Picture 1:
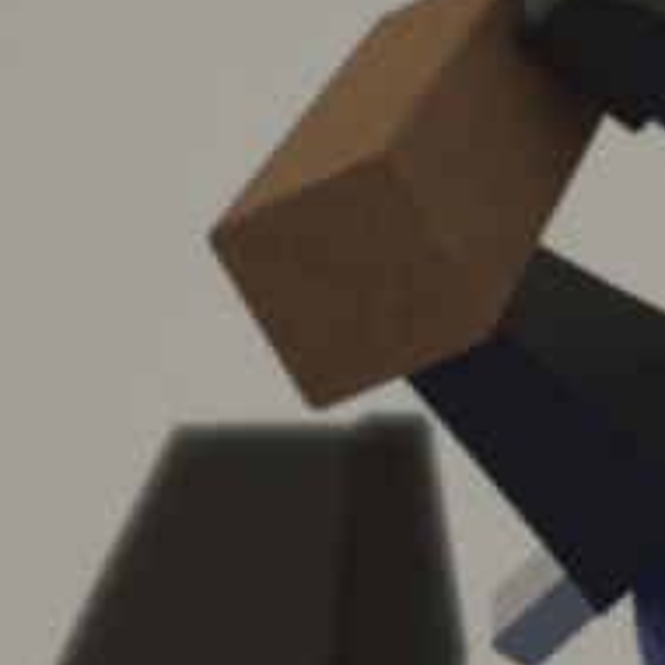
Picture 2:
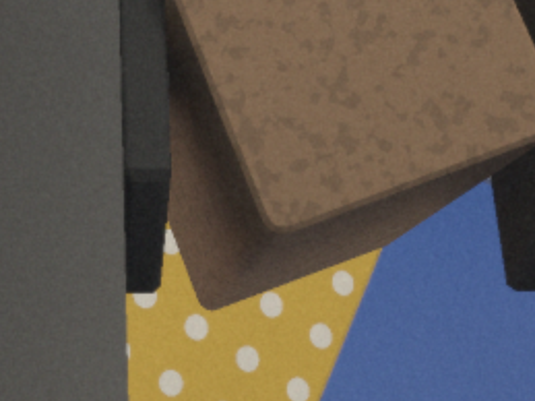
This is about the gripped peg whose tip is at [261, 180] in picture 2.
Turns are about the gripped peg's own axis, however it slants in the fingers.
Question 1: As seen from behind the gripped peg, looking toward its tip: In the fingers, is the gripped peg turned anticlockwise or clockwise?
anticlockwise

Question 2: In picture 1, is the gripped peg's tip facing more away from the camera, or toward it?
toward
